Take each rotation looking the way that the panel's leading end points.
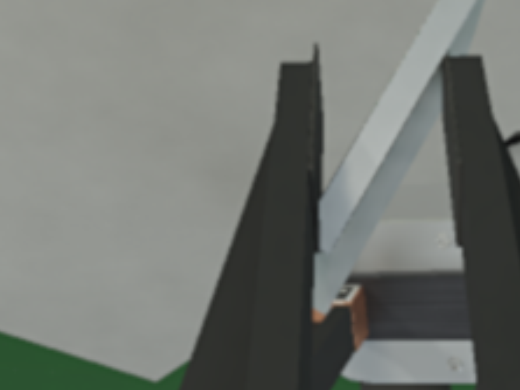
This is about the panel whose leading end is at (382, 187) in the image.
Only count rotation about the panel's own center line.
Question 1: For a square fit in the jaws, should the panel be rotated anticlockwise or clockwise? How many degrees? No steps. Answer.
anticlockwise, 30.9°
